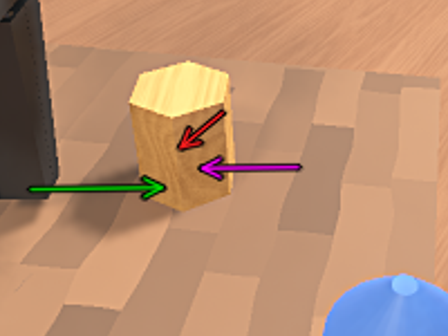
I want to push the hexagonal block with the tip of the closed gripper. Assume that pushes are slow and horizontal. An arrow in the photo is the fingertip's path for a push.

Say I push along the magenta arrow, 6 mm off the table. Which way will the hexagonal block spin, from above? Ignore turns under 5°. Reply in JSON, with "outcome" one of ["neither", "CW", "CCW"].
{"outcome": "neither"}
